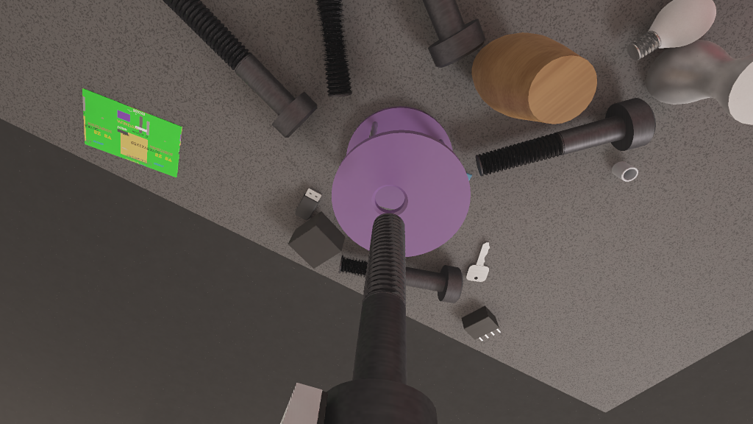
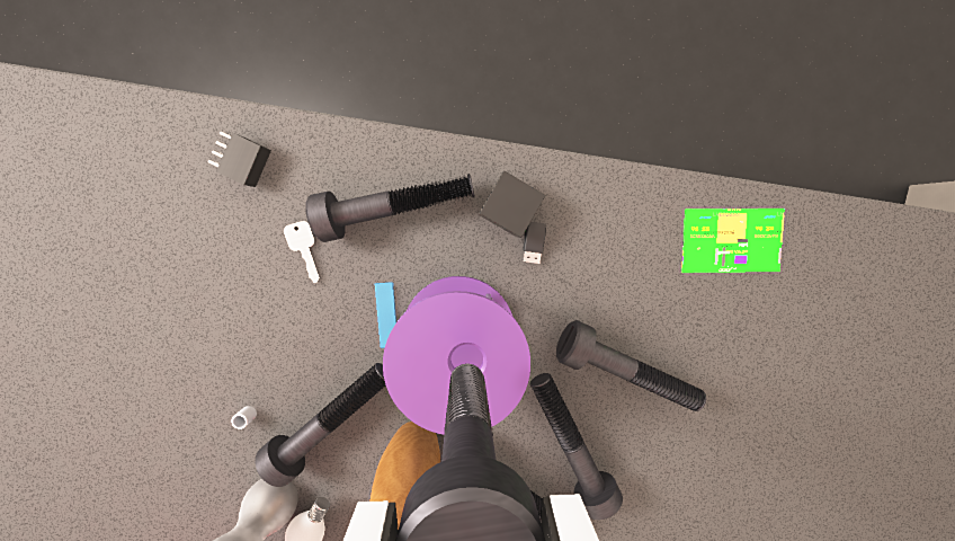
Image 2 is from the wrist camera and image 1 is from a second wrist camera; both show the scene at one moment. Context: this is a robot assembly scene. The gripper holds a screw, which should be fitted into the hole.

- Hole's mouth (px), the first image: (389, 201)
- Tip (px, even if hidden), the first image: (388, 225)
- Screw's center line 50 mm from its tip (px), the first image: (385, 283)
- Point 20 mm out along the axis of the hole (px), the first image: (389, 215)
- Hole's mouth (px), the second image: (467, 361)
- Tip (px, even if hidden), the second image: (467, 379)
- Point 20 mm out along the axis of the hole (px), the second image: (467, 373)
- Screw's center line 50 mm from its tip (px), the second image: (468, 421)
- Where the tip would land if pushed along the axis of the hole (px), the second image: (466, 360)
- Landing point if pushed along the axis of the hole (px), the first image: (389, 202)
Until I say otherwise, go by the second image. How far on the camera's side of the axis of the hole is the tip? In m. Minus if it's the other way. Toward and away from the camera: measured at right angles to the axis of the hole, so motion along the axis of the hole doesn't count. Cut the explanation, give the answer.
0.001
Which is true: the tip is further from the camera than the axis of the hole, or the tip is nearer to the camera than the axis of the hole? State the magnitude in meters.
Nearer, 0.001 m
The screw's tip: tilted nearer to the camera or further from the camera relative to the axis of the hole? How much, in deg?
Further, 2 degrees
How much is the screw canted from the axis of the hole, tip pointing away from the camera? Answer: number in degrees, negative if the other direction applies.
2
